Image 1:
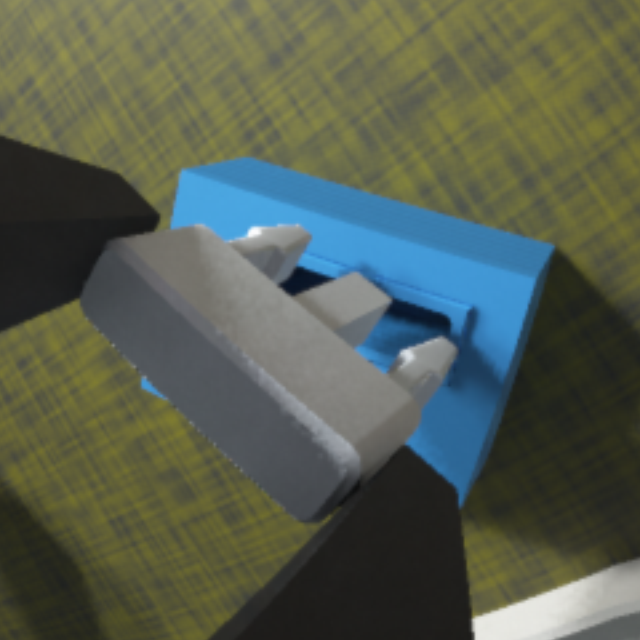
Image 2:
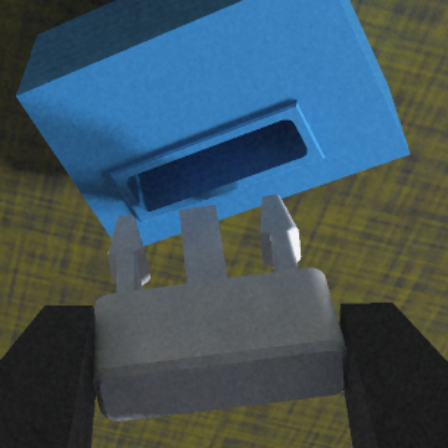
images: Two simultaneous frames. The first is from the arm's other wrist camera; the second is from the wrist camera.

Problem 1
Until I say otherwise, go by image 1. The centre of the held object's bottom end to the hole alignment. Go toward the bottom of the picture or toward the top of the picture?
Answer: Down

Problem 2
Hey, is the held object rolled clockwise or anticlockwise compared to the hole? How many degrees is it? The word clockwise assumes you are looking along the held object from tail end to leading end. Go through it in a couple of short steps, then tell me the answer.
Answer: Across its leading end, its midline runs from (283, 244) to (443, 372)
Matched to the hole, that would run from (272, 272) to (457, 342)
So it's rolled about 18° clockwise
Answer: 18° clockwise

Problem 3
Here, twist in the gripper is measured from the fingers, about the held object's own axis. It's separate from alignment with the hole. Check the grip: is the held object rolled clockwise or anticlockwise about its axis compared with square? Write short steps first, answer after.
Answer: Across its leading end, its midline runs from (283, 244) to (443, 372)
Square in the fingers, that would run from (288, 237) to (437, 379)
So it's rolled about 5° anticlockwise
Answer: Anticlockwise

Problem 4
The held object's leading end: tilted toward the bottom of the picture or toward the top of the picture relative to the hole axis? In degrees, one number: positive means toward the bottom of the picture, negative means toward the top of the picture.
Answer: 2

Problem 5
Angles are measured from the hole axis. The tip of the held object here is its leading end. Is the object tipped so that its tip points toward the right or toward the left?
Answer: Its tip points toward the right.

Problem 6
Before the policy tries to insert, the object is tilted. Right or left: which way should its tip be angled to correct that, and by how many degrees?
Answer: Left, 5 degrees
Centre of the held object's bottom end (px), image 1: (360, 307)
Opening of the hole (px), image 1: (341, 309)
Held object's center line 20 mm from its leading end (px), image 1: (285, 343)
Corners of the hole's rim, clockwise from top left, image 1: (250, 248), (454, 316), (437, 372), (239, 300)
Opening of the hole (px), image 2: (215, 167)
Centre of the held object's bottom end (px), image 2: (200, 223)
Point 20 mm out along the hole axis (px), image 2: (215, 241)
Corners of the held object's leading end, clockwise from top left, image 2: (115, 216), (279, 193), (283, 229), (123, 251)
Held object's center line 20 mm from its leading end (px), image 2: (210, 303)
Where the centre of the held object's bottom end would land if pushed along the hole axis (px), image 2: (200, 194)
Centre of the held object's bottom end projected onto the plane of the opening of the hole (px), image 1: (380, 292)
